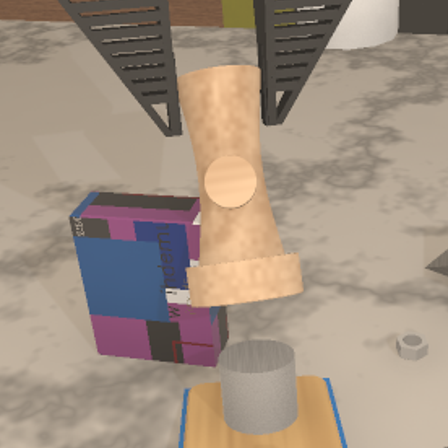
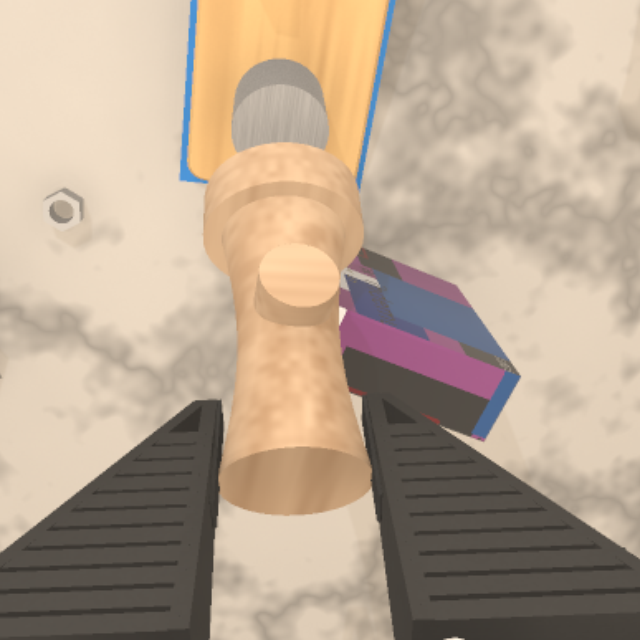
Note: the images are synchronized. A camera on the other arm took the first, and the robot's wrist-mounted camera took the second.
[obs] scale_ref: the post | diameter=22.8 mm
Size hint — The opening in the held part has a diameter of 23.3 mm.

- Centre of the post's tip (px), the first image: (256, 355)
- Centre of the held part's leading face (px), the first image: (247, 299)
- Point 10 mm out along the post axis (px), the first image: (254, 324)
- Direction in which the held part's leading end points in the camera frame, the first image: [0.14, 0.99, 0.06]
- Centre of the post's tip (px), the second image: (280, 131)
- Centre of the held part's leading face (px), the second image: (281, 199)
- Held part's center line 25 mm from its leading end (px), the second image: (286, 287)
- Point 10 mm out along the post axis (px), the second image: (280, 148)
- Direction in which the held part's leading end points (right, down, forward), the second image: [-0.04, -0.75, 0.66]
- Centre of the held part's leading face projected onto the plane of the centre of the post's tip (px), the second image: (280, 173)
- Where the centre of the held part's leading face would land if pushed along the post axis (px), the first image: (250, 341)
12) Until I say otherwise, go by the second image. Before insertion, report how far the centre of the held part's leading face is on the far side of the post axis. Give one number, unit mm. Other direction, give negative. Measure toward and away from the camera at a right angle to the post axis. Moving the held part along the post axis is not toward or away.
+10.6
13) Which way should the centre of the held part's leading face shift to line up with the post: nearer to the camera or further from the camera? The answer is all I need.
Nearer
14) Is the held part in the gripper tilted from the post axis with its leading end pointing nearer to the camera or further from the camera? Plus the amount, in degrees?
19° nearer
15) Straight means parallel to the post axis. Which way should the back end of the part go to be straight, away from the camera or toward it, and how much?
Toward the camera, 19 degrees.
